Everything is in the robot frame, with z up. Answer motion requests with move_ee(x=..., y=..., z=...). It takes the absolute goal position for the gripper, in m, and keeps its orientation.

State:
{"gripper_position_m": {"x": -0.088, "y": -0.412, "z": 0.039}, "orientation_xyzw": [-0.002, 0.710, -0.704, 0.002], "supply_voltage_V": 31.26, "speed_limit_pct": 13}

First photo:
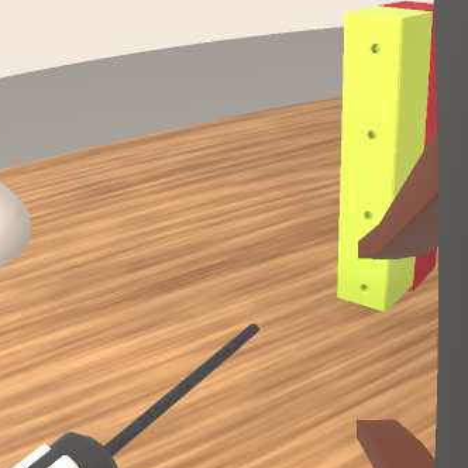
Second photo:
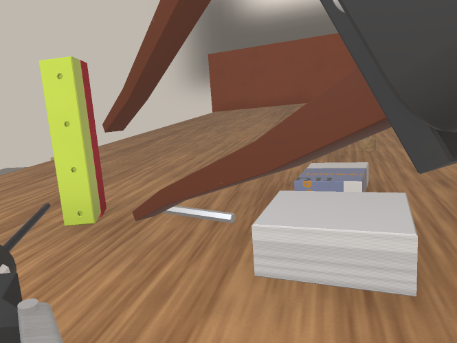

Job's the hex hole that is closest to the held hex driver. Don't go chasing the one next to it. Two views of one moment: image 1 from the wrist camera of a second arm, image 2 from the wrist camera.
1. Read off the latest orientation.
[-0.002, 0.710, -0.704, 0.002]
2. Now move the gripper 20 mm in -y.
move_ee(x=-0.088, y=-0.432, z=0.039)
